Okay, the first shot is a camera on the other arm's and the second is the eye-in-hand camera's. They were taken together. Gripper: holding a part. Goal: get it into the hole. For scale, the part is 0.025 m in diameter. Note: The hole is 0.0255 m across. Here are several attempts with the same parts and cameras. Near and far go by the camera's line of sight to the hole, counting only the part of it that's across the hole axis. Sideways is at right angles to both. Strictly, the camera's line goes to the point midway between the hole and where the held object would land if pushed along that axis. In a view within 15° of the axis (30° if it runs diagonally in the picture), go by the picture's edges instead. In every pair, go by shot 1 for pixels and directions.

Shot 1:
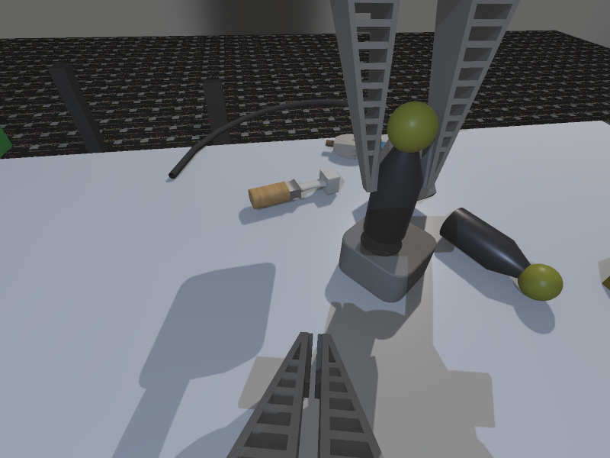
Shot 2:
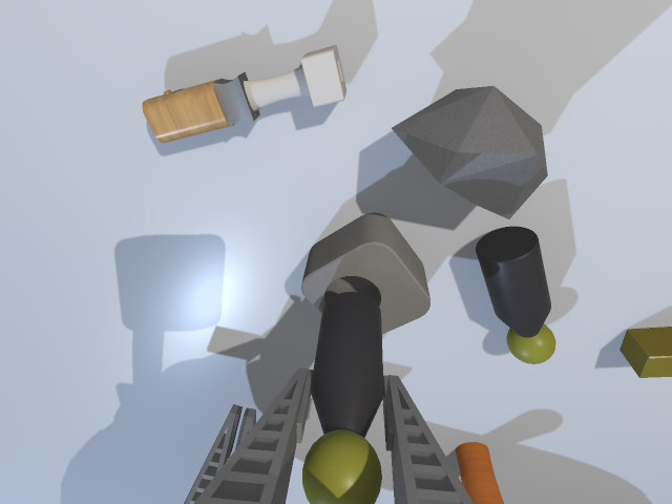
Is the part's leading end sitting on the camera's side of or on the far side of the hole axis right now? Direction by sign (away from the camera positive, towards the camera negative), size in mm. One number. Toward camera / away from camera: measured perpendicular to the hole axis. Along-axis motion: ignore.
0
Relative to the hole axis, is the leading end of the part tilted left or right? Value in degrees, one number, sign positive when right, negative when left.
0

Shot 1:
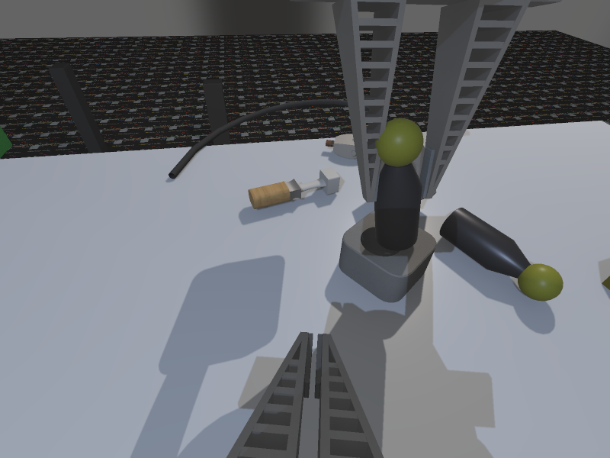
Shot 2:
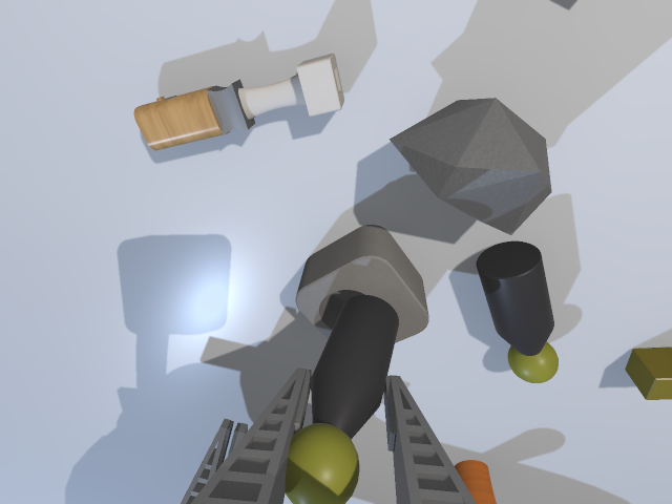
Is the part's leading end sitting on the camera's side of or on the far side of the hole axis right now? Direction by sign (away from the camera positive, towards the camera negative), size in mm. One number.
5
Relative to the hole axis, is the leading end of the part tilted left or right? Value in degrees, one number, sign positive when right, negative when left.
11

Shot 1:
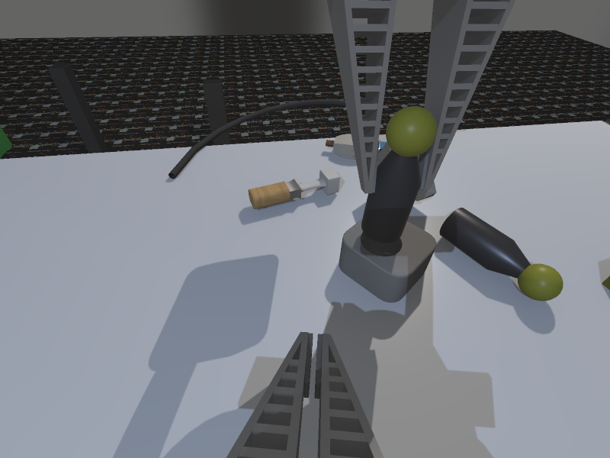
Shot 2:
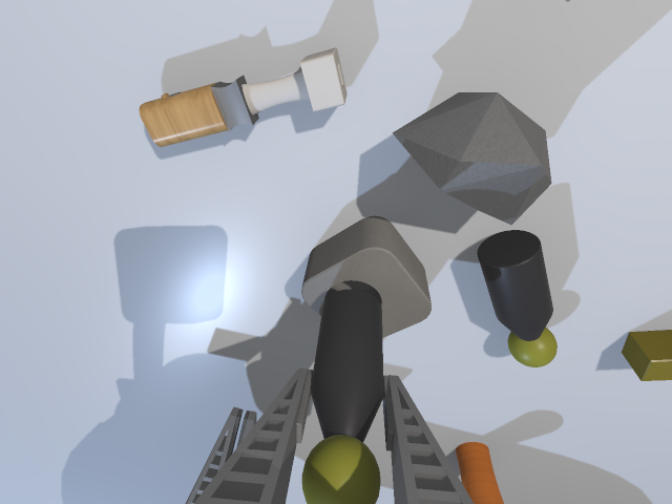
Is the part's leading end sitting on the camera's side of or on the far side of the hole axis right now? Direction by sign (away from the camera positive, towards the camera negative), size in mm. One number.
3
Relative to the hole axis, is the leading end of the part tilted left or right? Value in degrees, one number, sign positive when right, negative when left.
-2
